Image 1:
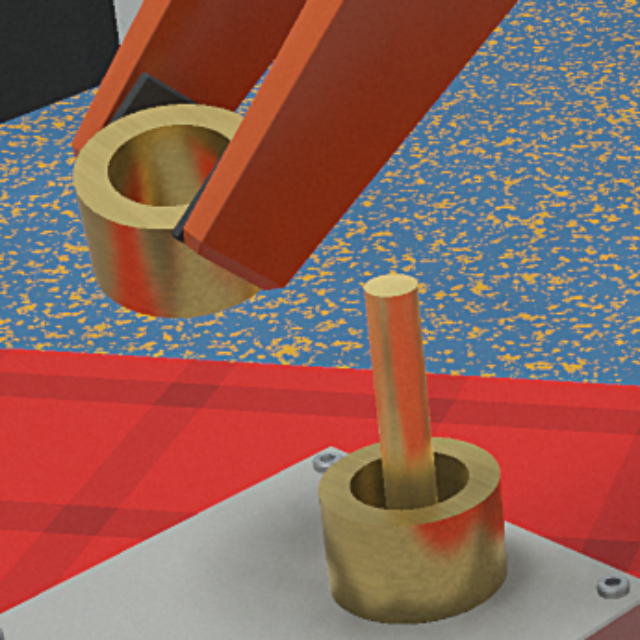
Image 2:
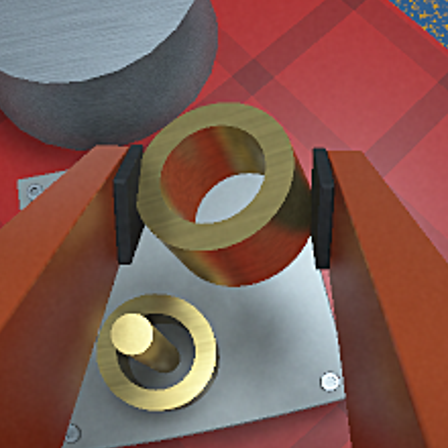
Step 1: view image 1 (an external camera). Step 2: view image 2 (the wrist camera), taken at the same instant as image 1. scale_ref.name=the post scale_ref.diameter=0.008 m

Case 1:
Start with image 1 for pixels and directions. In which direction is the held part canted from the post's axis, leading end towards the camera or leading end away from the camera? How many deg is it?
18° away
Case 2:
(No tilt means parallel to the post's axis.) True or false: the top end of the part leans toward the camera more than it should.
True
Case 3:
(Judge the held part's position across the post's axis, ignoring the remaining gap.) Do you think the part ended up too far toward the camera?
No
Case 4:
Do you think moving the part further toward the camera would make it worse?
No
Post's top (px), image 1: (390,285)
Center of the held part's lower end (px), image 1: (190,255)
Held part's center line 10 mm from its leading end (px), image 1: (181,205)
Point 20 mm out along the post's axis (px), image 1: (378,164)
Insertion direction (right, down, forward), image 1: [-0.01, 0.91, 0.42]
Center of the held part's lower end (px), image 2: (241,216)
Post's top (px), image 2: (131,334)
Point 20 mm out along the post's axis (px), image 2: (111,318)
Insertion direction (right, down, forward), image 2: [0.03, 0.51, 0.86]
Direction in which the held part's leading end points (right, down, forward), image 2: [0.30, 0.61, 0.73]
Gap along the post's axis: 4.4 mm
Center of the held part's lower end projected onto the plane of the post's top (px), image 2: (242,223)
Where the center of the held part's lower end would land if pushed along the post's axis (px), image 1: (193,281)
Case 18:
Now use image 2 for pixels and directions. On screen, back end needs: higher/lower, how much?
Lower, 9°
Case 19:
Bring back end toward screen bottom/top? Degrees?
Toward screen bottom, 9°
